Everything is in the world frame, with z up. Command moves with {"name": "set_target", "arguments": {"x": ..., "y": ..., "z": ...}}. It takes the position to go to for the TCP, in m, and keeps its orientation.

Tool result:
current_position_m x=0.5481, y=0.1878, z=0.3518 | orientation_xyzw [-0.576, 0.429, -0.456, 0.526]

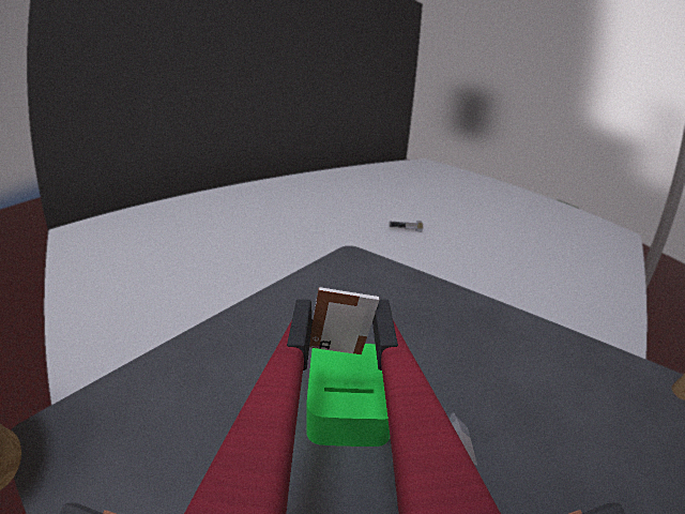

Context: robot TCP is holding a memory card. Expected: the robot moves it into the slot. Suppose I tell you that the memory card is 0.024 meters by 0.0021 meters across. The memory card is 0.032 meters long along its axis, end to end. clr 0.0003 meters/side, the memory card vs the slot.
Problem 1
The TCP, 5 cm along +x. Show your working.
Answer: Now at x=0.5481, y=0.1878, z=0.3518
Move by x=0.0500, y=0.0000, z=0.0000
x: 0.5481 + 0.0500 = 0.5981
y: 0.1878 + 0.0000 = 0.1878
z: 0.3518 + 0.0000 = 0.3518
So: {"name": "set_target", "arguments": {"x": 0.5981, "y": 0.1878, "z": 0.3518}}
